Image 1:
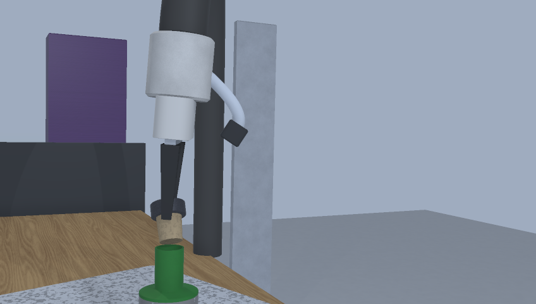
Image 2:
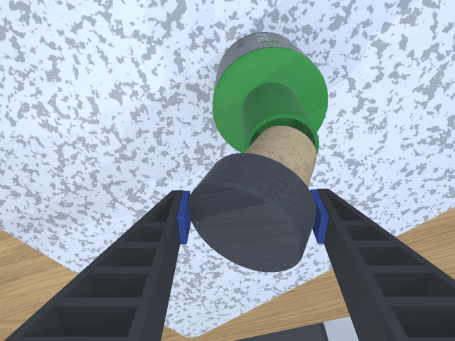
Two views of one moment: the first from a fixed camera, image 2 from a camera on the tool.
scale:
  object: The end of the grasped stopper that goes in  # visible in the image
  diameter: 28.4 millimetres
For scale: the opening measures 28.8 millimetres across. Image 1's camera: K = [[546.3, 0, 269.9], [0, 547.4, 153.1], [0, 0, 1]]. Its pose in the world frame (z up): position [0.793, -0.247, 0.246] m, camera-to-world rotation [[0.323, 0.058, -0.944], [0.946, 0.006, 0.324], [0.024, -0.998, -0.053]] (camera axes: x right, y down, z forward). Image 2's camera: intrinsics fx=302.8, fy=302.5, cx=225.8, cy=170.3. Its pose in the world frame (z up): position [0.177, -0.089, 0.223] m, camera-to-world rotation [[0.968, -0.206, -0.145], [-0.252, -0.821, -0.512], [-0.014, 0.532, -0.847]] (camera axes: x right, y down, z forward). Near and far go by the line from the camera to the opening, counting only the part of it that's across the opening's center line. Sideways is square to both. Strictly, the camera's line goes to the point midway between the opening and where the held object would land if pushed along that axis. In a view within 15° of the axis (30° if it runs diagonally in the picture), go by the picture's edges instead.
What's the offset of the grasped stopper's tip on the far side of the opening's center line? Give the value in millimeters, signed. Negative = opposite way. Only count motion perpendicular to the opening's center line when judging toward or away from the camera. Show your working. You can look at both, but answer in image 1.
Image 1: leading end at (171, 241), opening at (169, 247)
Image 2: leading end at (285, 152), opening at (281, 148)
Let g be the gap along the axis, d the offset away from image 1's camera, and s the offset to the right in image 1
s ≈ 1.7 mm
In image 1 it looks 6.6 mm out along the axis: 0.98 g + 0.22 d = 6.6
In image 2 it looks 0.9 mm across the axis (right is positive): -0.97 d + 0.24 s = 0.9
Solving: g = 6.8 mm, d = -0.5 mm
Answer: -0.5

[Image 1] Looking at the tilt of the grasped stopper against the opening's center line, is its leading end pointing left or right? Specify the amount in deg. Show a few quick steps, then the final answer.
Leading end at (171, 241)
20 mm back along its center line: (169, 224)
If it were straight, that would be at (171, 223)
The difference has a component of 1.9 px left
At about 0.9 px/mm, that's 1.9 / 0.9 = 2.1 mm
Its tail end leans asin(2.1 / 20) = 6° that way, so its leading end points right
Answer: Right, 6°

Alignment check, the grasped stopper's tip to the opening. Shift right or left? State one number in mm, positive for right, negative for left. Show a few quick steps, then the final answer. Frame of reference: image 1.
Leading end at (171, 241), opening at (169, 247)
Gap along the axis ≈ 6.9 mm
Pushed straight in, it lands at (171, 247)
Its miss has a component of 1.5 px right
Scale that way ≈ 0.91 px/mm
Offset = 1.5 / 0.91 = 1.6 mm
Answer: -1.6

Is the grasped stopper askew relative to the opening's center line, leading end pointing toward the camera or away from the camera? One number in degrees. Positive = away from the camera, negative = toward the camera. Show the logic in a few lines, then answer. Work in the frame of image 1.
If it were straight, the grasped stopper would be seen about 78° from end-on
It's seen about 104° from end-on
Its tail end leans 104 - 78 = 26° away from the camera, so its leading end points toward the camera
Answer: -26
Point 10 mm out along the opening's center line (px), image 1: (169, 238)
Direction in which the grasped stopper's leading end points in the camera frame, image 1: [0.16, 0.91, -0.37]
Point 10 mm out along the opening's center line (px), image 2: (285, 160)
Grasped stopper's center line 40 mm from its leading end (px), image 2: (246, 221)
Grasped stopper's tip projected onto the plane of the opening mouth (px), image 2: (283, 145)
